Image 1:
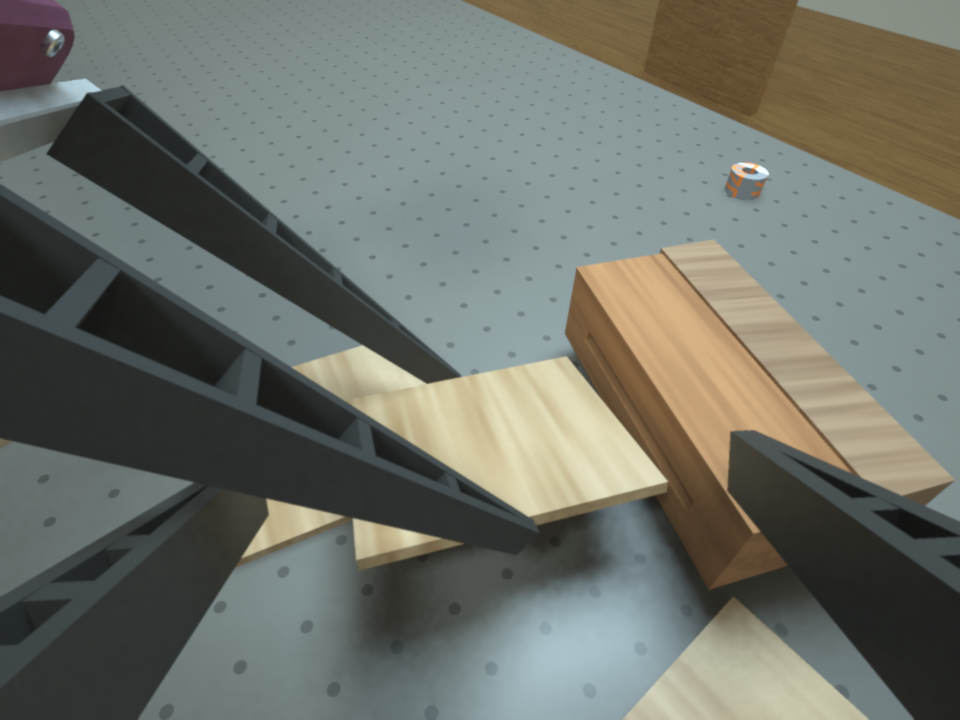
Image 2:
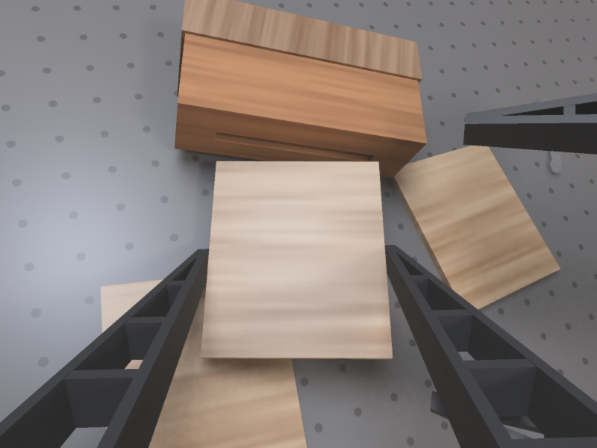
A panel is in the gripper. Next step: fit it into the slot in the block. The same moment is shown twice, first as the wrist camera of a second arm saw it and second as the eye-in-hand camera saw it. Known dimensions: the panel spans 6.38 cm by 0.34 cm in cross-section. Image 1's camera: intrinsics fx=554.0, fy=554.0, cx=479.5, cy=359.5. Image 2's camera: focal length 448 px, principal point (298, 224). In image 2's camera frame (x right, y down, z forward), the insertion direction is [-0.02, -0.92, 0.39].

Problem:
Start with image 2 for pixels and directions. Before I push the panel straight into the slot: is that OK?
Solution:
No. Twist the panel 16° clockwise, as seen from its rear end. Then push it straight in.
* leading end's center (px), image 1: (608, 413)
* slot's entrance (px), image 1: (630, 408)
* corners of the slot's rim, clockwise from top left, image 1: (587, 329), (691, 500), (686, 510), (585, 339)
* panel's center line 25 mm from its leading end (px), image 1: (526, 431)
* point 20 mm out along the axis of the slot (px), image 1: (567, 422)
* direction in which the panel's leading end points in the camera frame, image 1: [0.97, -0.19, 0.18]
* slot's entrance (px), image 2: (297, 148)
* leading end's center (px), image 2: (297, 163)
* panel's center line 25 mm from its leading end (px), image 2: (297, 221)
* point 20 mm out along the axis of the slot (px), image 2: (297, 192)
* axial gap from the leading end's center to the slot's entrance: 7.1 mm
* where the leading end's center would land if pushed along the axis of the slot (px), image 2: (297, 147)
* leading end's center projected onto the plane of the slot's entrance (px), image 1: (631, 408)
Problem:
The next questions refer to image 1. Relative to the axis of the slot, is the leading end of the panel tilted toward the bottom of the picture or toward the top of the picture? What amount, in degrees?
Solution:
0°
